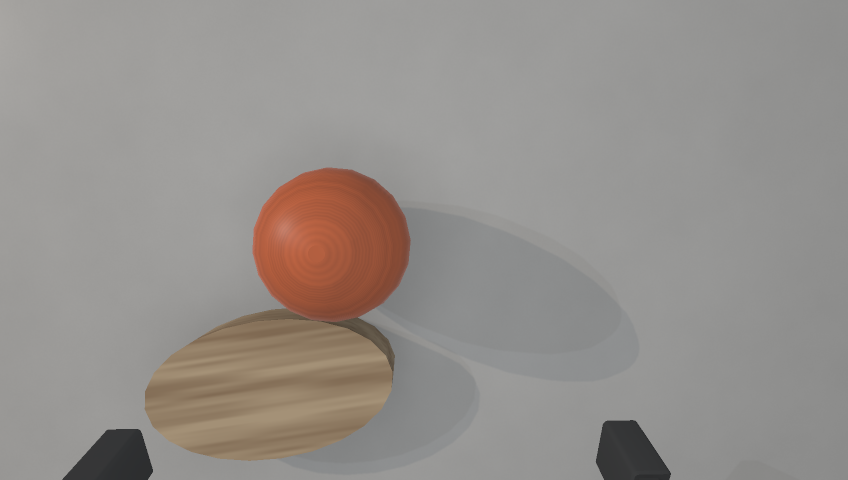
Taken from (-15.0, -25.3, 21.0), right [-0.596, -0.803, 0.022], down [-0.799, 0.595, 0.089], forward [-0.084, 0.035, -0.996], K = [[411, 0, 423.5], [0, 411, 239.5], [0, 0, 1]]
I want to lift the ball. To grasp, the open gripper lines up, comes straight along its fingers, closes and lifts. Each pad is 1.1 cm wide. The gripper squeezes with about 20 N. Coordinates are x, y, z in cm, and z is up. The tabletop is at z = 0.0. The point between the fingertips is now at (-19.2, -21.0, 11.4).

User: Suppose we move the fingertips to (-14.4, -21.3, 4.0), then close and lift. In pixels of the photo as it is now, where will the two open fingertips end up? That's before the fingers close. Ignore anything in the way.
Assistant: (193, 252) and (460, 250)

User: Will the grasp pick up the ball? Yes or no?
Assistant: Yes

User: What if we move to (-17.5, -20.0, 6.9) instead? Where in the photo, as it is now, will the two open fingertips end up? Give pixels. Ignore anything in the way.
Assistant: (179, 354) and (492, 349)

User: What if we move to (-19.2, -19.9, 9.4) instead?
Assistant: (163, 430) and (536, 424)

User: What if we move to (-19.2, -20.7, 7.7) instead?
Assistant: (214, 388) and (541, 383)
